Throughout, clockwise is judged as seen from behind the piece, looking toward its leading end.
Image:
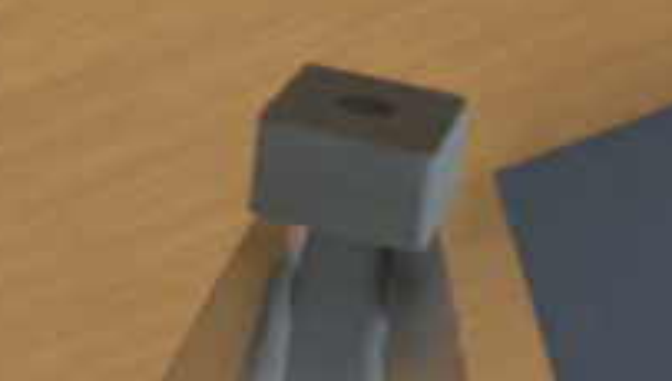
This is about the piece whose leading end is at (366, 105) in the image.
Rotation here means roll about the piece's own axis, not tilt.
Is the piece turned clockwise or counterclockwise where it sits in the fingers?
counterclockwise
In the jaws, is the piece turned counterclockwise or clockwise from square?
counterclockwise
